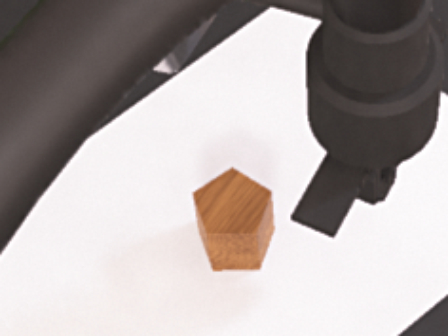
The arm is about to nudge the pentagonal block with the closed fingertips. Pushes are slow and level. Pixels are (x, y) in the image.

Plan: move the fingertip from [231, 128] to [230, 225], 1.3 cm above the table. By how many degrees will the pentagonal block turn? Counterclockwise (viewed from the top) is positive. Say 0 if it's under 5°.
0
